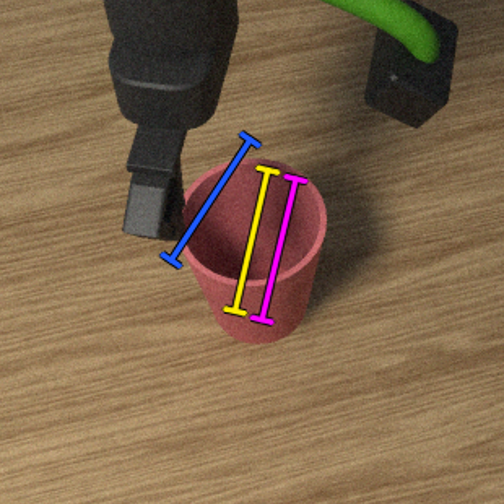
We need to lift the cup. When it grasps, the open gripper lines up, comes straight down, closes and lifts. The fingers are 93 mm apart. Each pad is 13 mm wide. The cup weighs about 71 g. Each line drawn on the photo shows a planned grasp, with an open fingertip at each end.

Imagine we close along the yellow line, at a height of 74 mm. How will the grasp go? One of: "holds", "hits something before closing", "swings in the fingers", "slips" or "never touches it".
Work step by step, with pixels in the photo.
Open fingertips: (235, 311) and (267, 170)
Way in: clear.
The fingers overlap it by 19 mm from their tips.
Width at the pads: 80 mm
Once gripped, the pads press on it head-on.
Weight: about 71 g
Center of mass: (256, 265), 6 mm horizontally from the middle of where it's gripped
The pads can hold that.
Answer: holds
